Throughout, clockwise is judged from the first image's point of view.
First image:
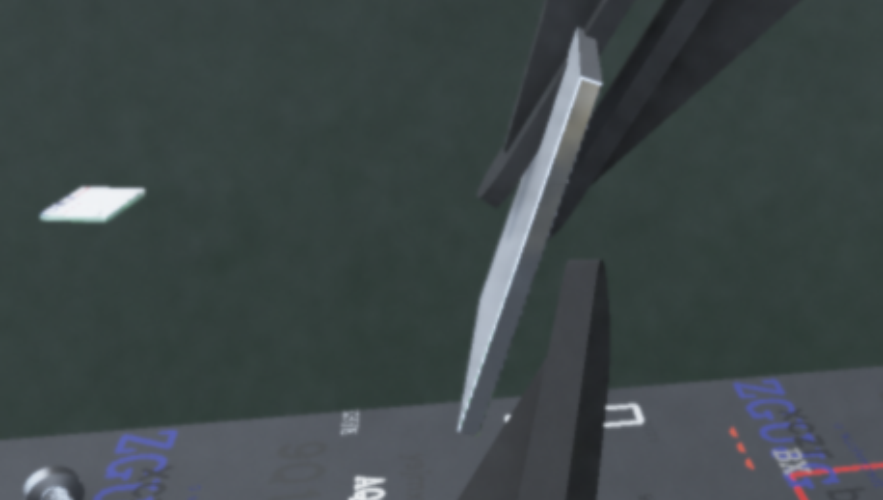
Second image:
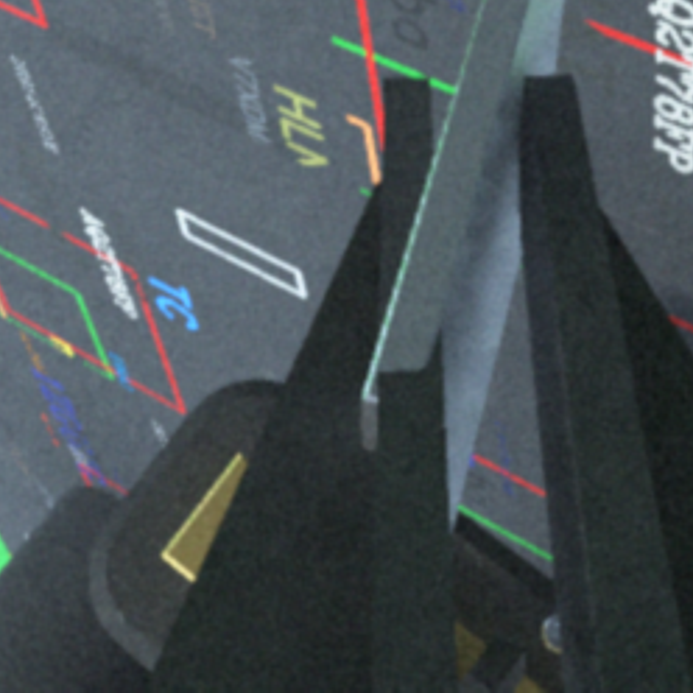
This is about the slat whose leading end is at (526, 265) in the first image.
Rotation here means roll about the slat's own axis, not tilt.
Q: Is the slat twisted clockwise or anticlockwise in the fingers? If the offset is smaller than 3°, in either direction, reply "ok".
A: Anticlockwise
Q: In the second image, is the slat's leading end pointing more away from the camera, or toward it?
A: Away
